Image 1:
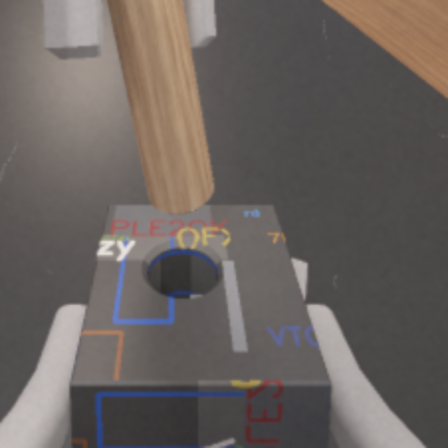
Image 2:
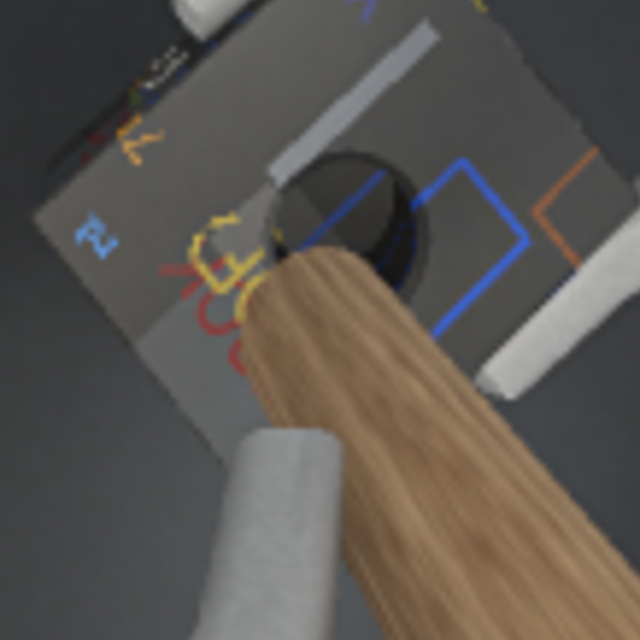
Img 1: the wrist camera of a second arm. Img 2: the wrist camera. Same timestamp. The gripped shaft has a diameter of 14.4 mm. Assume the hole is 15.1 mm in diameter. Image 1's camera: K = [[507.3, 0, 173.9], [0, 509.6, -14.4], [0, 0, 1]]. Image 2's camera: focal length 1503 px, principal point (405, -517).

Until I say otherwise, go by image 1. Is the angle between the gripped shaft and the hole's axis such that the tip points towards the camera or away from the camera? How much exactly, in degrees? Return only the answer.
6 deg away

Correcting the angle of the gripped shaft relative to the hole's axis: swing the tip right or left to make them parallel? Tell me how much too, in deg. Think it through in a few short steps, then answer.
Tip at (182, 197)
30 mm back along its center line: (158, 72)
If it were straight, that would be at (183, 65)
The difference has a component of 23.9 px left
At about 4.87 px/mm, that's 23.9 / 4.87 = 4.9 mm
Its back end leans asin(4.9 / 30) = 9° that way, so its tip points right
Answer: 9 deg left

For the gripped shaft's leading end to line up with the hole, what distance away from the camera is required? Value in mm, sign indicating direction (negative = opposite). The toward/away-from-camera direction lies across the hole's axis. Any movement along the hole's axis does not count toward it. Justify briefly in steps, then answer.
Image 1: tip at (182, 197), hole at (182, 266)
Image 2: tip at (310, 322), hole at (346, 242)
Let g be the gap along the axis, d the offset away from image 1's camera, and s the offset to the right in image 1
s ≈ -0.1 mm
In image 1 it looks 13.2 mm out along the axis: 0.78 g + 0.63 d = 13.2
In image 2 it looks -5.6 mm across the axis (right is positive): -0.95 d - 0.31 s = -5.6
Solving: g = 12.1 mm, d = 5.9 mm
Answer: -5.9
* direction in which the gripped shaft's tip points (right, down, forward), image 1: [0.17, 0.95, 0.27]
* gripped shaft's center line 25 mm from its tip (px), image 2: (391, 441)
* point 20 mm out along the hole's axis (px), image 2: (368, 301)
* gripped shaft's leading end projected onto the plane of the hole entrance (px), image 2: (301, 284)
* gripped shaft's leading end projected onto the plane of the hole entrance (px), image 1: (182, 247)
